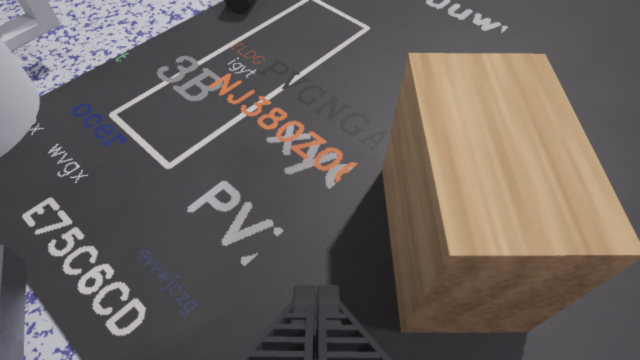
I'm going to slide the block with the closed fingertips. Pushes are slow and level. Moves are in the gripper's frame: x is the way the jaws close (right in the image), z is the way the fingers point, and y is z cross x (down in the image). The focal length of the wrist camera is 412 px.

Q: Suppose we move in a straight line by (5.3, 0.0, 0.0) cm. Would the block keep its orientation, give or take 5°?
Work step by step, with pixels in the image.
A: The push goes from (316, 296) to (473, 299).
In the image, it goes mostly right.
The center of mass is at (470, 198). Projected to the push's height, it's at (455, 223).
The push's line passes below the center of mass.
Pushing right, below the center of mass, turns it counterclockwise.
Answer: No.
